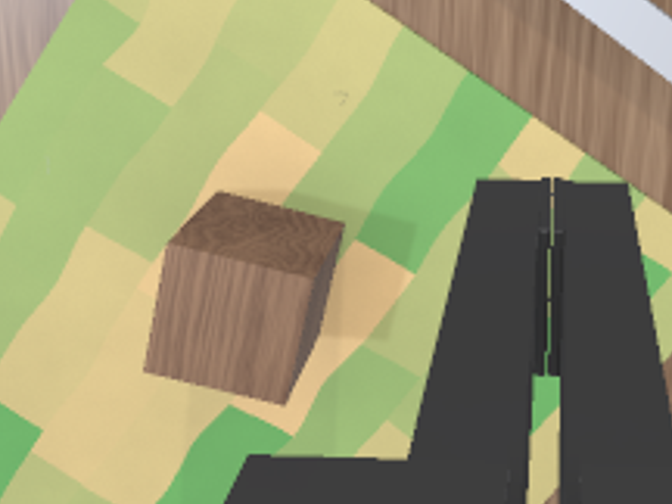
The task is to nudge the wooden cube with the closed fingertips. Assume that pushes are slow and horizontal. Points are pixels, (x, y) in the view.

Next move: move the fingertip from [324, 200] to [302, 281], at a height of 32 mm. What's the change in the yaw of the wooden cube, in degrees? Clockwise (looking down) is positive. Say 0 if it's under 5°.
18
